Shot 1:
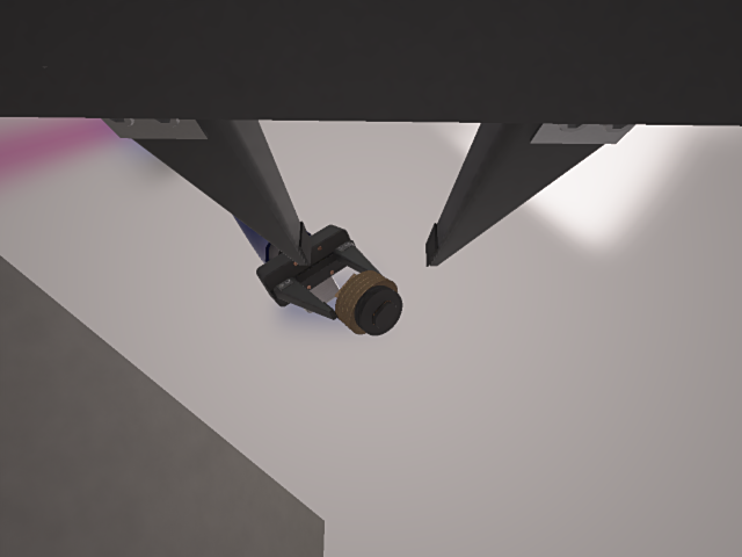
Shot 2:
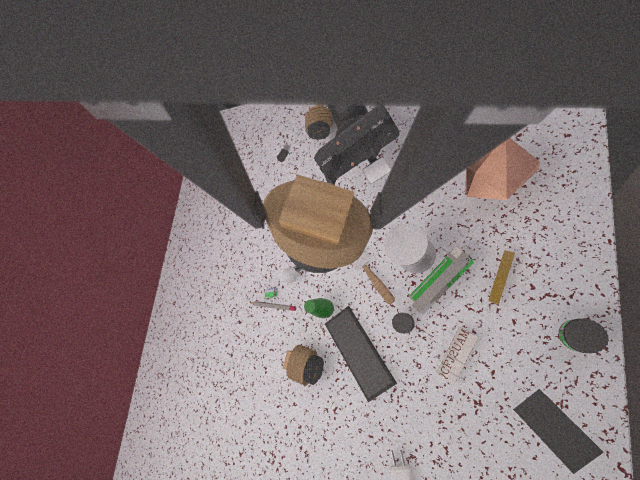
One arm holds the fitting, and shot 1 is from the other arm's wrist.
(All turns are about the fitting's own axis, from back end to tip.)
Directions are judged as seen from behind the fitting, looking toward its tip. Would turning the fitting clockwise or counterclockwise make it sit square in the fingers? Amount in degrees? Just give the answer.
Counterclockwise, 18°

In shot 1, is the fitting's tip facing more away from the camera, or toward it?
Toward

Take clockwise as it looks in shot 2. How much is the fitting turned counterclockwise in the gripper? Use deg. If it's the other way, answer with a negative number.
-18

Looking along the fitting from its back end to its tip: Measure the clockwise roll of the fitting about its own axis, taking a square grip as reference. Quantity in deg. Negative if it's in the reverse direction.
18
